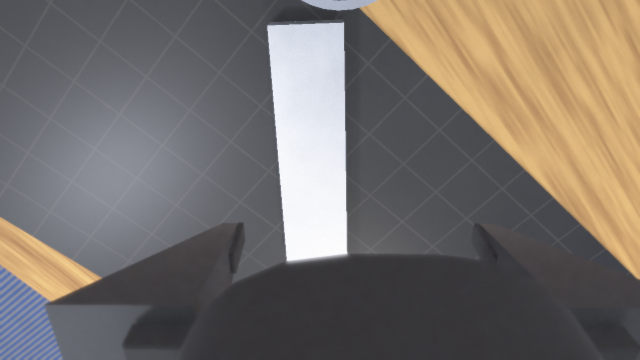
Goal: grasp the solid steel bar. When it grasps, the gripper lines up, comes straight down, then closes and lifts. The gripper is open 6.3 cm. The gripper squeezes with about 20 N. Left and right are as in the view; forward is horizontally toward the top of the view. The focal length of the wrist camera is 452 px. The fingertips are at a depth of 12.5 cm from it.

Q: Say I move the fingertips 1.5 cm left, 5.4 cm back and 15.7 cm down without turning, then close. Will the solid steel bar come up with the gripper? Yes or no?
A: Yes
